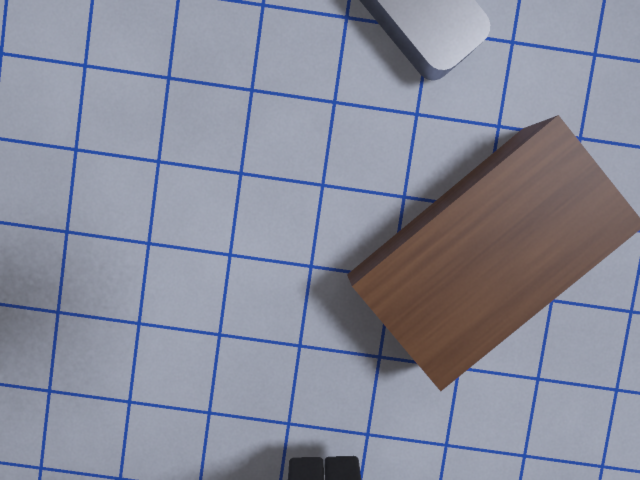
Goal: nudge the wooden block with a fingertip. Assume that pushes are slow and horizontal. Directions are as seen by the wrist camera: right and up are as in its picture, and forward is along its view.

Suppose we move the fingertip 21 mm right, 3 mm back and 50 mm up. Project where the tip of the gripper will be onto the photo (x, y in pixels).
(409, 278)

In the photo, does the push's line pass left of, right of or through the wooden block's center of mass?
Left of it

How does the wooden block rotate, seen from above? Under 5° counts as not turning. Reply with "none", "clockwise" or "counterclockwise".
clockwise
